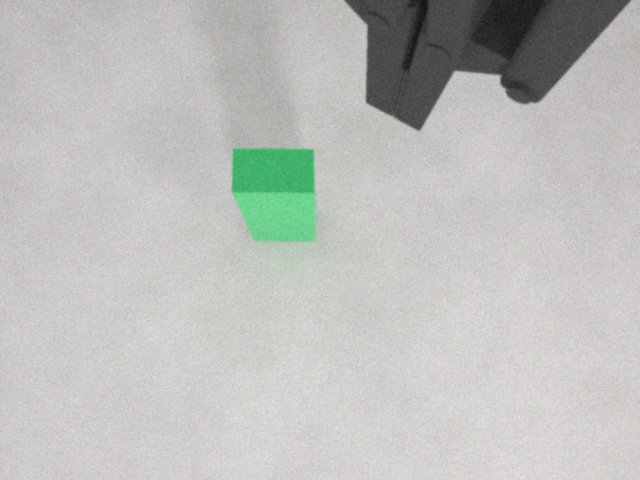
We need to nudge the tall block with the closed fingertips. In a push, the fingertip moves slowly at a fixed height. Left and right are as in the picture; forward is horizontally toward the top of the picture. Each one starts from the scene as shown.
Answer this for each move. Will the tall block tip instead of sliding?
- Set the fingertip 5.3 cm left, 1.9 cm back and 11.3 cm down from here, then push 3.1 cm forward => Yes.
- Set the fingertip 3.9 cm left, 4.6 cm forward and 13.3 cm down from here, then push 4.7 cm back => Yes.
